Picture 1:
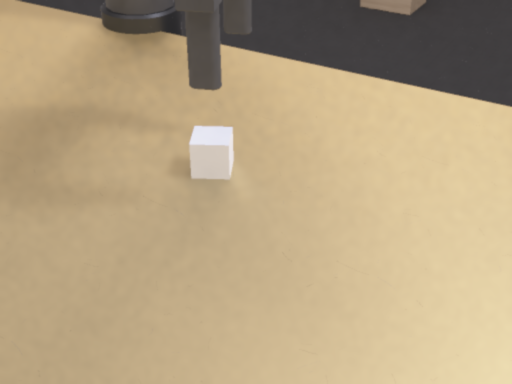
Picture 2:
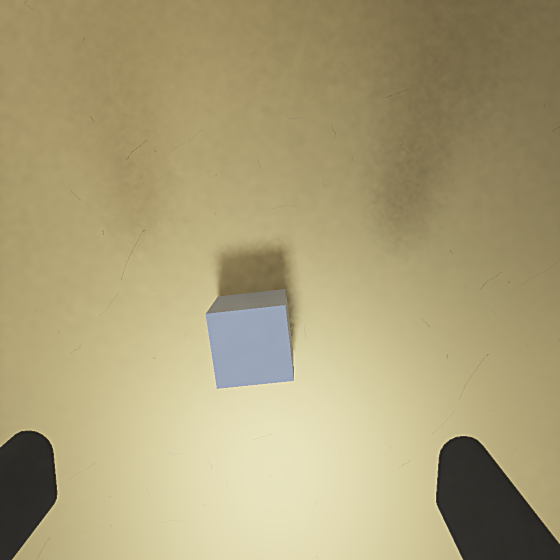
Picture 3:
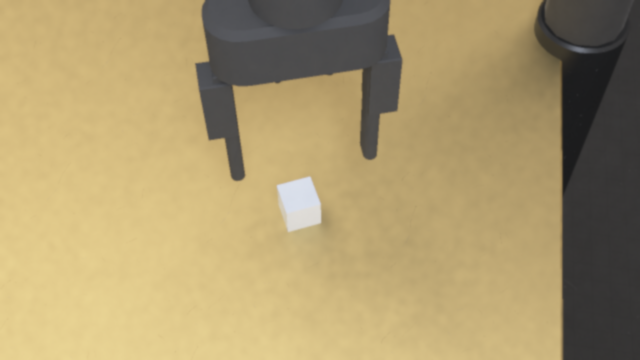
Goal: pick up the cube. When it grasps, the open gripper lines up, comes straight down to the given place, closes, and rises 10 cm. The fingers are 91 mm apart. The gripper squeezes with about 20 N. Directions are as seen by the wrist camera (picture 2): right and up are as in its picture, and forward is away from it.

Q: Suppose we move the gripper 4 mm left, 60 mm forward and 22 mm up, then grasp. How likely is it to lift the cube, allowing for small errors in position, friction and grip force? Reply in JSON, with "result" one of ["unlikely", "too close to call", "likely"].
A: {"result": "unlikely"}

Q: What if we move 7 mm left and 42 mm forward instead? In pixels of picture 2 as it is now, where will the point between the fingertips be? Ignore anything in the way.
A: (234, 419)

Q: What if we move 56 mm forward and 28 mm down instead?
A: (257, 484)

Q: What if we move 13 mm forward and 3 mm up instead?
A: (249, 441)
